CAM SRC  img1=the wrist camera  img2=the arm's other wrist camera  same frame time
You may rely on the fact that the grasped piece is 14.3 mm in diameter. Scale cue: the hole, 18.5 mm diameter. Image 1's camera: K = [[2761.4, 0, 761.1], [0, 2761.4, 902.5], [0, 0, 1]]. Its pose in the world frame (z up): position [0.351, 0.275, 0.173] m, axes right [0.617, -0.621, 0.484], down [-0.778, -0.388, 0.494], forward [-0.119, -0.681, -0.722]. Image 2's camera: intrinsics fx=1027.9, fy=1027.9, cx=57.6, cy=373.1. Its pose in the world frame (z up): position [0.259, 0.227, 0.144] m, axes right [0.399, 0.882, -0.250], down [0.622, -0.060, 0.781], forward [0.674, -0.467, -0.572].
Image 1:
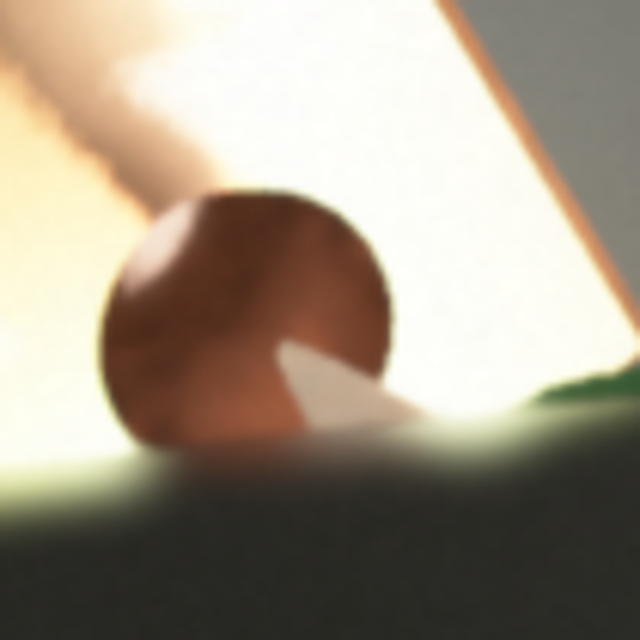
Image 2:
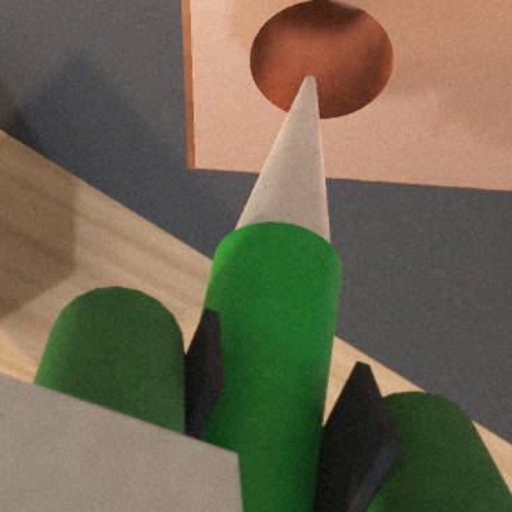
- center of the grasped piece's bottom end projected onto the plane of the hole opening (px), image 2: (311, 69)
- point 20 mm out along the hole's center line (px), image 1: (382, 471)

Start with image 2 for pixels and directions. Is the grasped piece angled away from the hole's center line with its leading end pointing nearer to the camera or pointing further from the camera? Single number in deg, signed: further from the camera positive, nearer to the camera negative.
0.0

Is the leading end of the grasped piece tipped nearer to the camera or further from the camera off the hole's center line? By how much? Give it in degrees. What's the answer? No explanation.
0.0°
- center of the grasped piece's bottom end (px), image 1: (289, 354)
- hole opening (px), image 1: (250, 340)
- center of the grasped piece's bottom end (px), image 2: (310, 80)
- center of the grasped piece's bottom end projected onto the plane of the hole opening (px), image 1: (275, 340)
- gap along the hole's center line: 2 mm

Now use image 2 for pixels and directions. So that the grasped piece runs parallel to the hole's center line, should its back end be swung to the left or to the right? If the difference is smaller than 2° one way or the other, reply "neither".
neither
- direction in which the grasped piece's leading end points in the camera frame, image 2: [0.25, -0.78, 0.57]
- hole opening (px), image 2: (320, 62)
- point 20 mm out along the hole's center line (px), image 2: (302, 163)

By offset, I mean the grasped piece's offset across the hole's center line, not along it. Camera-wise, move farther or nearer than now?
Nearer

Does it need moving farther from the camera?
No.
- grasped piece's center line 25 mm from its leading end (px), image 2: (286, 211)
